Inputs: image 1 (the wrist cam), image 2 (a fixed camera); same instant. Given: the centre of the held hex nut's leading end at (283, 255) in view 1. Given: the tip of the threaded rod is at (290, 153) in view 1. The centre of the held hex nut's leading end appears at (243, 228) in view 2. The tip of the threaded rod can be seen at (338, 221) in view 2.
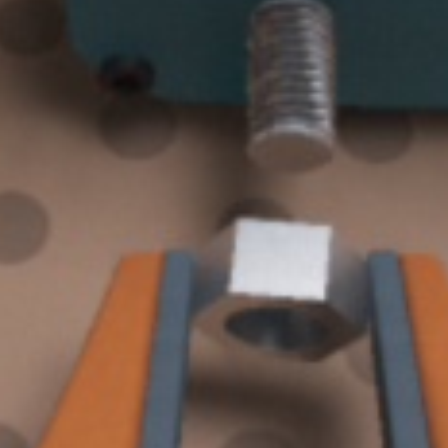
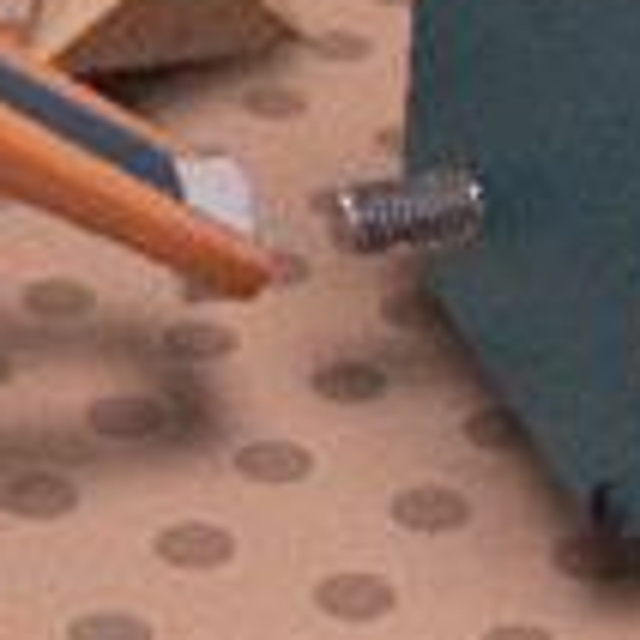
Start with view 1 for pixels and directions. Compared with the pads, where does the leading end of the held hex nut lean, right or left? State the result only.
right

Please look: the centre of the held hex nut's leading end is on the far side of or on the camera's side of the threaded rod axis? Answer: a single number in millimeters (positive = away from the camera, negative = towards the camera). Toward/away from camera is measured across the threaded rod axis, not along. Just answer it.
-0.2

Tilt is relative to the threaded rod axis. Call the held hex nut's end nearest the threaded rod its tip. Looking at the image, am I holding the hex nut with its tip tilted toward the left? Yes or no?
No

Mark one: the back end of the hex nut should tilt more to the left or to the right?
right
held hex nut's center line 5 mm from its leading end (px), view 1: (277, 309)
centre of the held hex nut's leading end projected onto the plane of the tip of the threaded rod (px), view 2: (336, 217)
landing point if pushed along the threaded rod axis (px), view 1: (283, 152)

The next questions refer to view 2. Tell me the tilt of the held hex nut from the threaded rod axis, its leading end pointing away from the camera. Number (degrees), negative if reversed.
-4

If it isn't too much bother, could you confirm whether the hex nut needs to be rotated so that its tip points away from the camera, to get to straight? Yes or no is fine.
Yes
